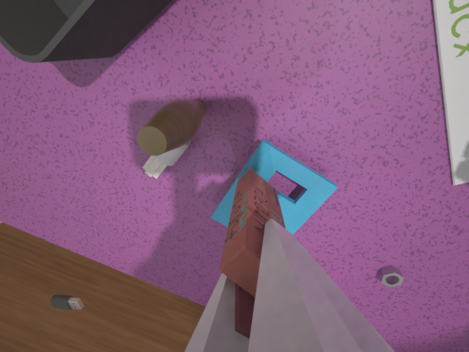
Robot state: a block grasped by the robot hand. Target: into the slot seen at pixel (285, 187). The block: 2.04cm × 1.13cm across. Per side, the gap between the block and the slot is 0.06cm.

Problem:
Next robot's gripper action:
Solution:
Tilt the block's tail end 5.4 deg to the left and 10.7 deg further from the camera, pivoting on its tip. Roll it 9.4 deg anticlockwise, as seen from its tail end. Move the block 16.8 mm to the right and 0.7 mm further from the camera. Then guide it straight in.
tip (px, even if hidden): [256, 185]
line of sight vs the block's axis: 18.9 deg
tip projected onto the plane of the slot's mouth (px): [257, 183]
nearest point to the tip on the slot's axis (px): [285, 189]
